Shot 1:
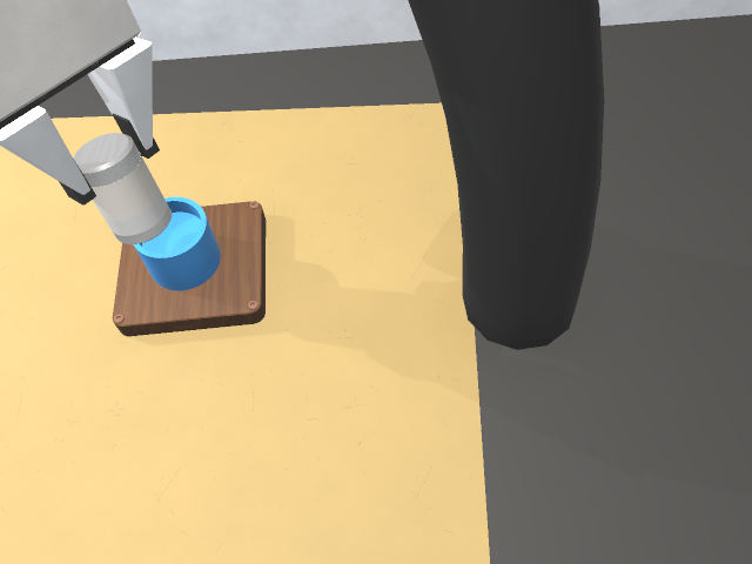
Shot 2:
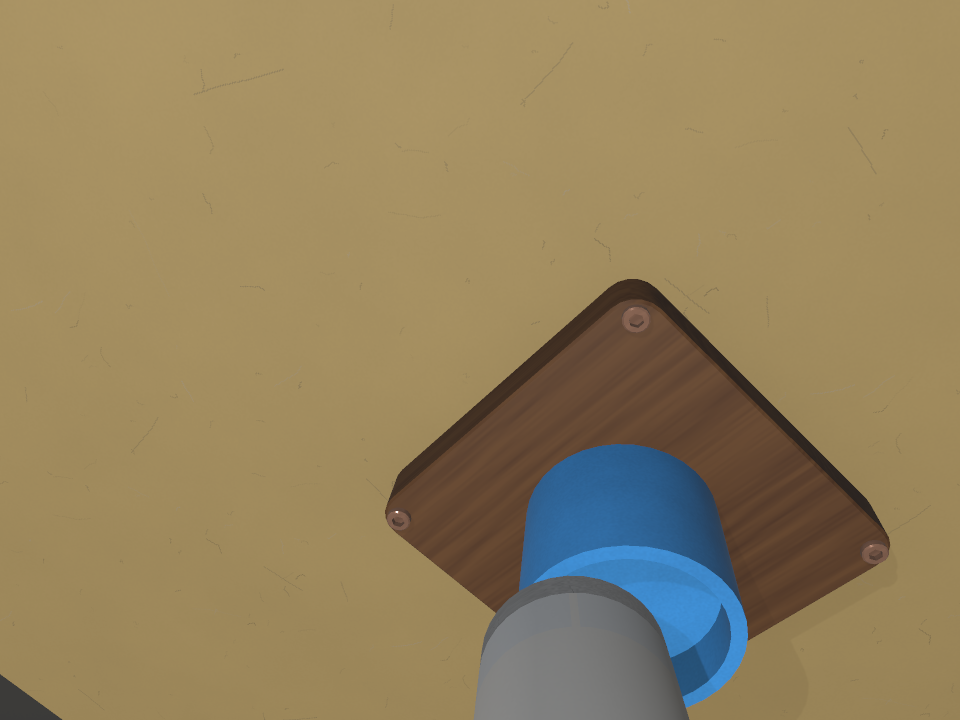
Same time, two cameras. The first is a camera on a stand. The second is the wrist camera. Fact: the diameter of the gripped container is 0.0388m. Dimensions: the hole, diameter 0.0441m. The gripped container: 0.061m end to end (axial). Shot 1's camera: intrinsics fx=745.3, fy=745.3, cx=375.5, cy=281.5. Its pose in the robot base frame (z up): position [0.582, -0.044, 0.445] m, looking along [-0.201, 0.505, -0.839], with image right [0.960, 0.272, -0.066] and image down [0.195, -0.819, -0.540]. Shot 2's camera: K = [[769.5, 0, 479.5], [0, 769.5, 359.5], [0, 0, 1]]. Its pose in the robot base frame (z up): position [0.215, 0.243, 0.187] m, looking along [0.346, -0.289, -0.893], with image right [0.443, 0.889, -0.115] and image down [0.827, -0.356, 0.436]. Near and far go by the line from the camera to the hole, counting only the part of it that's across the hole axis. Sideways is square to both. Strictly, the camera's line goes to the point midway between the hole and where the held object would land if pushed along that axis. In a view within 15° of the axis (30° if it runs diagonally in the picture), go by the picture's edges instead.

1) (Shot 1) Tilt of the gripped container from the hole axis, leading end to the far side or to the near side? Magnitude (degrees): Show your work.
If it were straight, the gripped container would be seen about 42° from end-on
It's seen about 57° from end-on
Its rear end leans 57 - 42 = 15° to the far side, so its leading end points to the near side
Answer: Near side, 15°
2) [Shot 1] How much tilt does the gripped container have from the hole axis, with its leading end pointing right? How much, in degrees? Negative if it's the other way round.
+2
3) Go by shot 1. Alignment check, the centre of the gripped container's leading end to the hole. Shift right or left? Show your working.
Leading end at [145, 225], hole at [168, 226]
Gap along the axis ≈ 10.6 mm
Pushed straight in, it lands at [150, 235]
Its miss has a component of 20.3 px left
Scale that way ≈ 1.54 px/mm
Offset = 20.3 / 1.54 = 13.2 mm
Answer: Right
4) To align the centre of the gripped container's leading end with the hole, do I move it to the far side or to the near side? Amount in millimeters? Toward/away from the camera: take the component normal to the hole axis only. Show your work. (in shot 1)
Shot 1: leading end at [145, 225], hole at [168, 226]
Shot 2: leading end at [573, 655], hole at [629, 636]
Let g be the gap along the axis, d the offset away from shot 1's camera, and s the offset to the right in shot 1
s ≈ -13.2 mm
In shot 1 it looks 6.7 mm out along the axis: 0.66 g + 0.75 d + 0.01 s = 6.7
In shot 2 it looks 3.7 mm out along the axis: 0.71 g - 0.63 d + 0.31 s = 3.7
Solving: g = 10.7 mm, d = -0.3 mm
Answer: Far side, 0.3 mm
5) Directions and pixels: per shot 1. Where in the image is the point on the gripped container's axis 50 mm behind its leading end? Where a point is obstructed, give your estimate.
[109, 164]
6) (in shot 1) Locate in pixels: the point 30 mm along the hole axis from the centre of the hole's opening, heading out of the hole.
[154, 198]
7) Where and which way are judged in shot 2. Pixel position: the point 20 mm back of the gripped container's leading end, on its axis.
[578, 717]
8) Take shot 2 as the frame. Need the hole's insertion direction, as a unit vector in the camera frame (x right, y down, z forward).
[0.12, -0.44, 0.89]
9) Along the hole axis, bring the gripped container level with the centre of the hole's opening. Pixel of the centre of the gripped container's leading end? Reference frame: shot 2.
[573, 618]
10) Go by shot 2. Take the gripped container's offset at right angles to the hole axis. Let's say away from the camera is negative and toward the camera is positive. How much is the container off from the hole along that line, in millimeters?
+5.0 mm
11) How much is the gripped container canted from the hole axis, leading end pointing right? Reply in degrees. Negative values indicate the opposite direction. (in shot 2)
-4
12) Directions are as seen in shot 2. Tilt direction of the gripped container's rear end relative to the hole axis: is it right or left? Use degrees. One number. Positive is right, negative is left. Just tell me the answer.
+4
